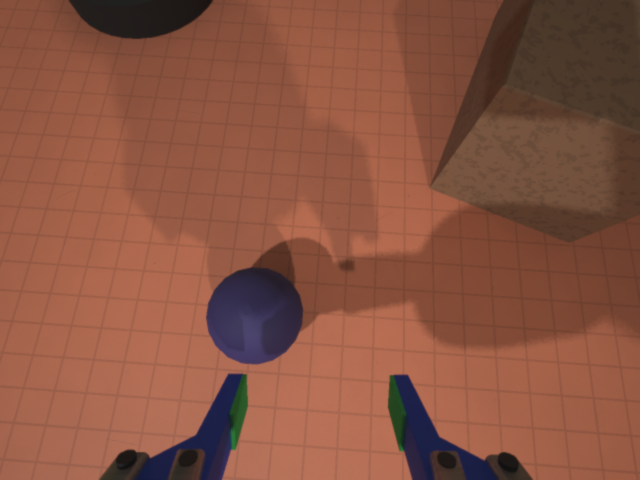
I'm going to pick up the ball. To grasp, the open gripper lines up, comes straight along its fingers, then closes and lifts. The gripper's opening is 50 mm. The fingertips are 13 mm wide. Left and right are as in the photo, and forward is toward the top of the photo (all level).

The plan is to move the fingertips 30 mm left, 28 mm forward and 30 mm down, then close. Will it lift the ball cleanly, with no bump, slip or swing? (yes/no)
yes

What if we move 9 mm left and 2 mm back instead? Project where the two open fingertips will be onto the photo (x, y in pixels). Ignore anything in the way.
(221, 395) and (363, 396)

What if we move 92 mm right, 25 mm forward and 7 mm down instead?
(489, 318) and (615, 319)

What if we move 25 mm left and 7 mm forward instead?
(179, 369) and (318, 371)

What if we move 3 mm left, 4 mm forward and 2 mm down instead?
(242, 376) and (379, 377)

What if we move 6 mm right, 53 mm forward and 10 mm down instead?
(272, 250) and (390, 251)

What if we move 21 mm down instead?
(257, 383) and (379, 384)
